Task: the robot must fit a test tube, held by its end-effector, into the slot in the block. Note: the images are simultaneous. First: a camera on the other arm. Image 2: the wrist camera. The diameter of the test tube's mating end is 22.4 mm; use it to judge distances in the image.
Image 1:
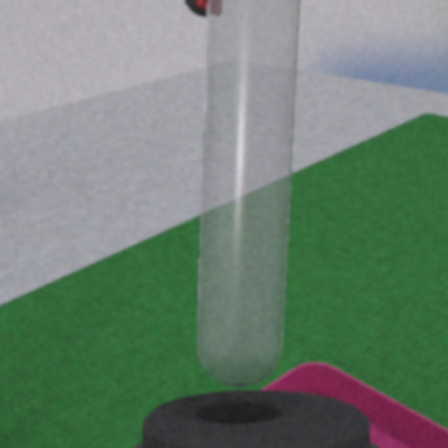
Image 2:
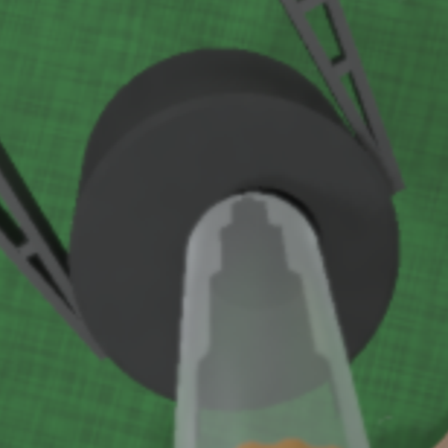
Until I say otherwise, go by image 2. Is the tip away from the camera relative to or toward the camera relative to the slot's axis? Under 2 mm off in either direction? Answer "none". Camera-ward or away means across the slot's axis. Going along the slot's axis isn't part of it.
toward
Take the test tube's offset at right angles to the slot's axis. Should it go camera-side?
No.
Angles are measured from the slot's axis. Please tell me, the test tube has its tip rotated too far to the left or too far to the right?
Too far to the right.
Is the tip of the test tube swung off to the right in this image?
Yes.
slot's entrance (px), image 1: (239, 412)
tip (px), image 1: (238, 384)
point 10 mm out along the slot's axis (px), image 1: (238, 376)
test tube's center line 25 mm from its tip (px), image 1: (242, 290)
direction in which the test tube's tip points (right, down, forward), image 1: [-0.05, 0.99, 0.14]
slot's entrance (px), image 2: (259, 249)
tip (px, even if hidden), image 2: (251, 241)
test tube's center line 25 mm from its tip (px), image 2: (255, 286)
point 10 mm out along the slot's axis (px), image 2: (264, 265)
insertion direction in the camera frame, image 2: [-0.07, -0.29, 0.96]
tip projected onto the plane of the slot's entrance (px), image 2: (247, 228)
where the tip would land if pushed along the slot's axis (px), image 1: (238, 416)
